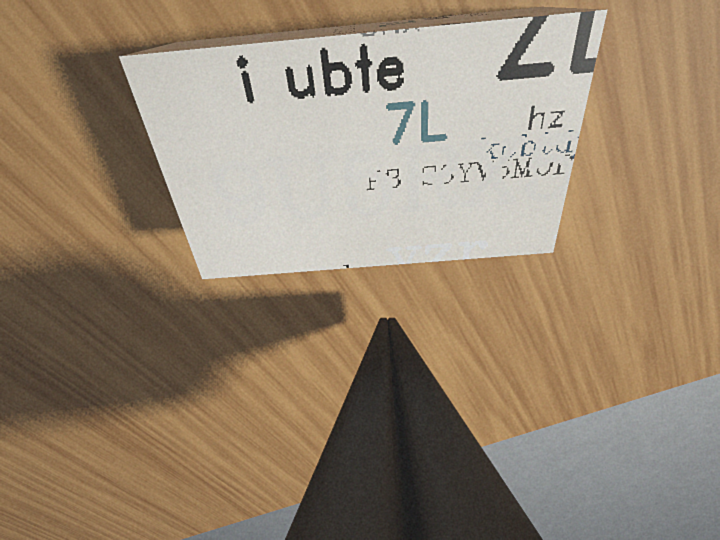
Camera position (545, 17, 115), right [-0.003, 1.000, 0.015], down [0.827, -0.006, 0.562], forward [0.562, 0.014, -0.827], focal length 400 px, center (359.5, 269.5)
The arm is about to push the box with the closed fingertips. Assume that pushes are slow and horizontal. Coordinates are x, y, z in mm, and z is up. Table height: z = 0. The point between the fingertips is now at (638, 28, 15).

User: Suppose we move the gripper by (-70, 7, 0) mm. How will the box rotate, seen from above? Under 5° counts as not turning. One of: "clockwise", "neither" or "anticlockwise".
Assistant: anticlockwise
